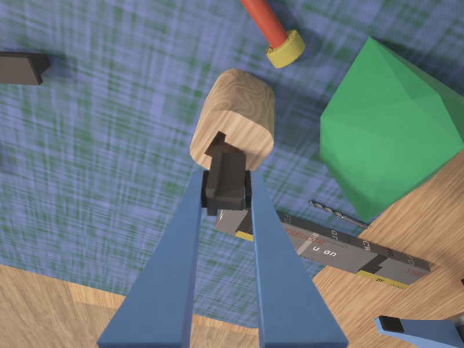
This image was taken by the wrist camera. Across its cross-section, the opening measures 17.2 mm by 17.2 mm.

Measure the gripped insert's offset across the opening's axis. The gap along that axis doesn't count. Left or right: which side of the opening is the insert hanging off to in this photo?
right
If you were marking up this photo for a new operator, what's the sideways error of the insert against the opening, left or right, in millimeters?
Right, 3 mm
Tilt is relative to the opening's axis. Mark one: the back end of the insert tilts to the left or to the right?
right
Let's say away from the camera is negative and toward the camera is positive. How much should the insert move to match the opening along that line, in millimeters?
+4 mm
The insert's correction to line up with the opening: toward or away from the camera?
Toward
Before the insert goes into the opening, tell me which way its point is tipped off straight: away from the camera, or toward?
Away
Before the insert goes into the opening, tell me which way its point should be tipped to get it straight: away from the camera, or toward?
Toward
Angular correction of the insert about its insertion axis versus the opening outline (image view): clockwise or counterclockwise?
clockwise
